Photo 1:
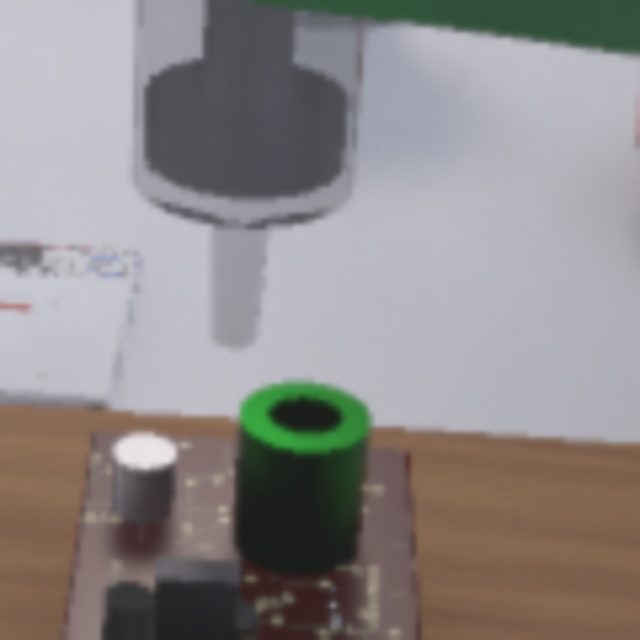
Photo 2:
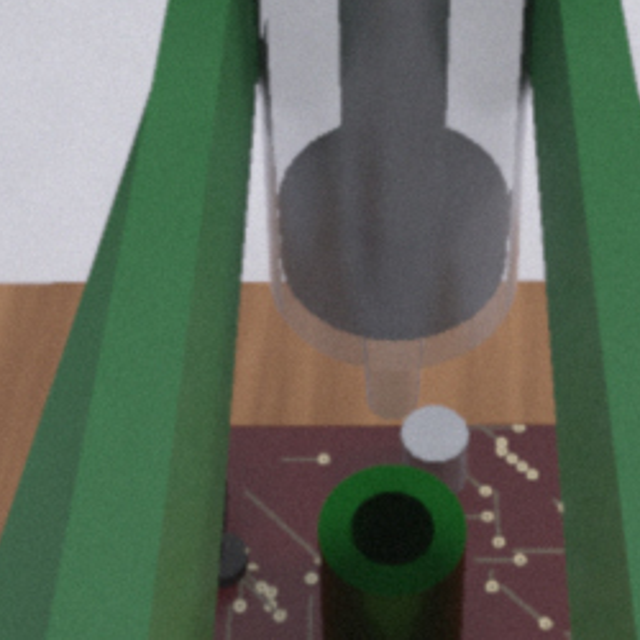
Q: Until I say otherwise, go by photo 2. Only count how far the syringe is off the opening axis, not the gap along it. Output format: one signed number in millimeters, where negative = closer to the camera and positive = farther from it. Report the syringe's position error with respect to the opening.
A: 7
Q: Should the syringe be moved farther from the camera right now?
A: No
